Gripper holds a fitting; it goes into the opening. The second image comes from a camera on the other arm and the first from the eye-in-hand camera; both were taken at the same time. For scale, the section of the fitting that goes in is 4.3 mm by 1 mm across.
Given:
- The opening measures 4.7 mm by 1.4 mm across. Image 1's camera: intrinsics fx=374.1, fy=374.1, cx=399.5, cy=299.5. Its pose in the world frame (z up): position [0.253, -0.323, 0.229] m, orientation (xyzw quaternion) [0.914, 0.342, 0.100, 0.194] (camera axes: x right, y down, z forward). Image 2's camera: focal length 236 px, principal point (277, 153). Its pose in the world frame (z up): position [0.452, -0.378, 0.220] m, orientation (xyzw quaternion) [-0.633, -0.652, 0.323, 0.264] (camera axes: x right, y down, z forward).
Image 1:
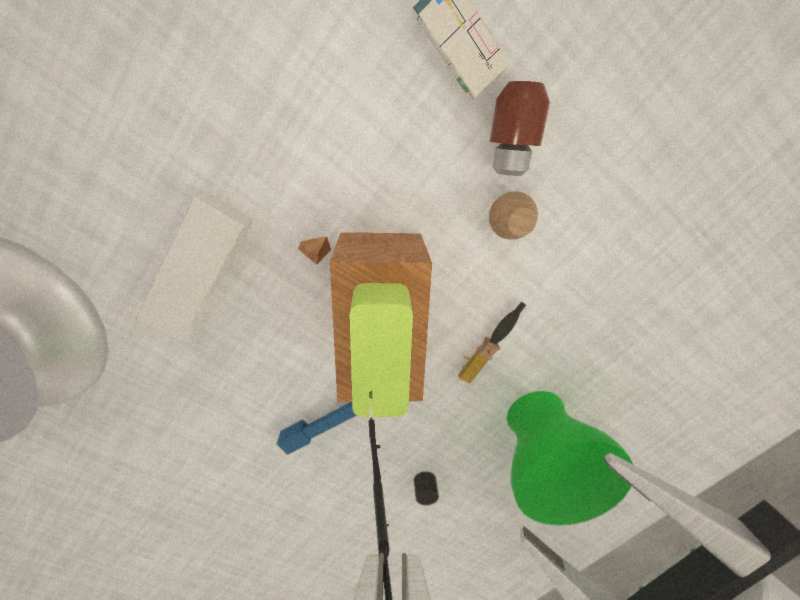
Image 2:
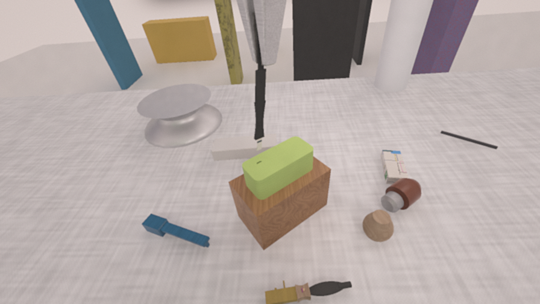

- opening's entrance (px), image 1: (370, 394)
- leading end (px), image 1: (370, 410)
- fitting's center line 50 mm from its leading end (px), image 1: (380, 515)
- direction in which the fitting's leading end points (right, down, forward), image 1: [-0.13, -0.32, 0.94]
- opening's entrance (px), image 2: (258, 162)
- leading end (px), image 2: (258, 149)
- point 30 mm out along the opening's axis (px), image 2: (253, 130)
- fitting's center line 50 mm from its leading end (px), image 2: (260, 86)
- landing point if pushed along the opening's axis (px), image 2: (260, 161)
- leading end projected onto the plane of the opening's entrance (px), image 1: (370, 391)
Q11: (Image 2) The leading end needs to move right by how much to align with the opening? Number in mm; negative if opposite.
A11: -2
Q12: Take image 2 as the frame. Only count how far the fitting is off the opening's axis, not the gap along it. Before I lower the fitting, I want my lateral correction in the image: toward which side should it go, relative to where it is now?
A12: The left.
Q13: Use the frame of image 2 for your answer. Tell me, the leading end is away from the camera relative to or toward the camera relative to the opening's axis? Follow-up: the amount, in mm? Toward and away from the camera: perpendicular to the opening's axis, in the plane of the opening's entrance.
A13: away, 1 mm
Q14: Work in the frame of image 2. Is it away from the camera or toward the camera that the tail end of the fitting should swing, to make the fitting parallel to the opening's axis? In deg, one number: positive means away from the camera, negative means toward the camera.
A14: 1.4
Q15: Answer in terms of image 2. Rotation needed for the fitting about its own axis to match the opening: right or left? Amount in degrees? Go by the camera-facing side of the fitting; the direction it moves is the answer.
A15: Hard to tell from this view: probably between 7.0° left and 22.0° right. A closer look or another angle would help.
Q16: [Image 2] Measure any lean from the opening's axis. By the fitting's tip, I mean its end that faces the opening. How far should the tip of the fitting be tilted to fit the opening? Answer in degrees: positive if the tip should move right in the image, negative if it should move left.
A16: +7.5°
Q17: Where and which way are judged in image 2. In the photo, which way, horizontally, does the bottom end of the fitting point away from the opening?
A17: Left
